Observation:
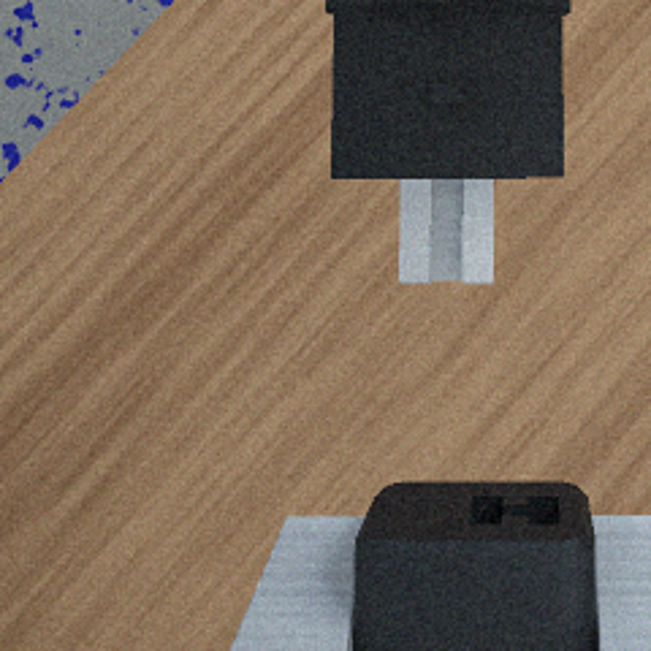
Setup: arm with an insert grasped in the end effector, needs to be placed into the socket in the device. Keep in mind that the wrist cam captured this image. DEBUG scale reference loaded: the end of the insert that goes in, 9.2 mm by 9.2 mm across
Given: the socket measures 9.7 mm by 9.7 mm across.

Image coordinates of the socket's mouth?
(514, 510)
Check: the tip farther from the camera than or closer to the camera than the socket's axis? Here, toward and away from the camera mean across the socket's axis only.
closer
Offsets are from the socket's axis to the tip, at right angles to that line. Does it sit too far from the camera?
No.
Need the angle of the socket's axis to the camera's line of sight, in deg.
73°
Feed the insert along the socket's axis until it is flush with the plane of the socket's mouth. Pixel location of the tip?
(445, 547)
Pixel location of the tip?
(447, 279)
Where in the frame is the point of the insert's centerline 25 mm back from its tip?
(448, 32)
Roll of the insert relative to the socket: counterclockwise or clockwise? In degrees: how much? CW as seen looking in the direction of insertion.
counterclockwise, 3°
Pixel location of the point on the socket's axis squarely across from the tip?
(514, 267)
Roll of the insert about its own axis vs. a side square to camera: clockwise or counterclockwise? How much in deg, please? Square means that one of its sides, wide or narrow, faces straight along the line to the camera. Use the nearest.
clockwise, 1°
